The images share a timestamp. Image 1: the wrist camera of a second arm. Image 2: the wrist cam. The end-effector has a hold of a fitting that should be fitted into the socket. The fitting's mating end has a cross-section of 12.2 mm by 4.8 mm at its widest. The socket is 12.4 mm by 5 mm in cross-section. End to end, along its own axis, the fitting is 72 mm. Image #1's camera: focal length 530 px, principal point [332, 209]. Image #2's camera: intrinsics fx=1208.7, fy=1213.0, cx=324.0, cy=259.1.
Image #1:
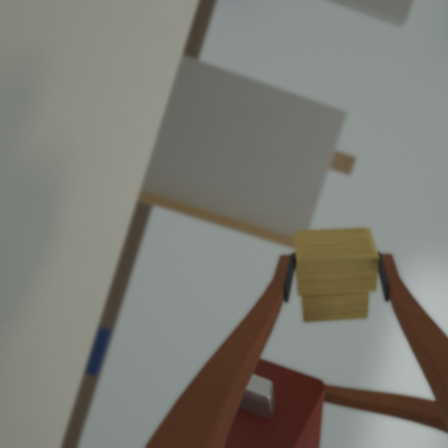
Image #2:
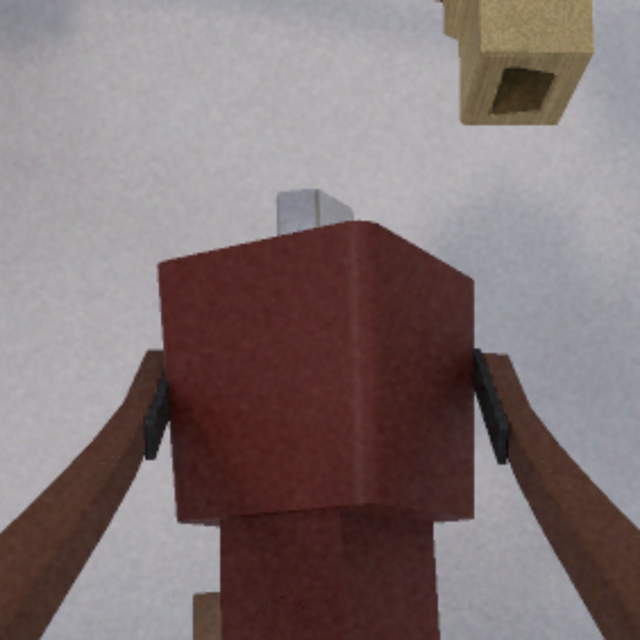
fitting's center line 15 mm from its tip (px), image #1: [257, 417]
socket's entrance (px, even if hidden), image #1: [333, 308]
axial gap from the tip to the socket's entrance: 0.44 cm
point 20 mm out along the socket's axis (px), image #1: [332, 358]
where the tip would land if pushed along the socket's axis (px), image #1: [250, 370]
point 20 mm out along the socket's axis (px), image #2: [528, 288]
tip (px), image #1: [251, 382]
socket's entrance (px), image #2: [522, 93]

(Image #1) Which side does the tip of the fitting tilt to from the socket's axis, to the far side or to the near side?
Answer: near side

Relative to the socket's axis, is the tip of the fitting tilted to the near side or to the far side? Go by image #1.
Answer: near side

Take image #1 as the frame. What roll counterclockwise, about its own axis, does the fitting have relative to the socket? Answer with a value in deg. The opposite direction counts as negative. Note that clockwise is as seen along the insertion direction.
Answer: 29
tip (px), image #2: [318, 202]

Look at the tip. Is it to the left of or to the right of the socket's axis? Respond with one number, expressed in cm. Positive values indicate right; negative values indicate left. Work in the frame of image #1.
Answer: -2.22

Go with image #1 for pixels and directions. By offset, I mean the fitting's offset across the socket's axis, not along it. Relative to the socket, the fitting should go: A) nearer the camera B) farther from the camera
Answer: B

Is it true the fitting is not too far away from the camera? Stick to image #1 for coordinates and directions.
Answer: Yes
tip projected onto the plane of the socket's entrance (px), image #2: [319, 167]
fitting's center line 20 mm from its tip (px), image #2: [325, 370]
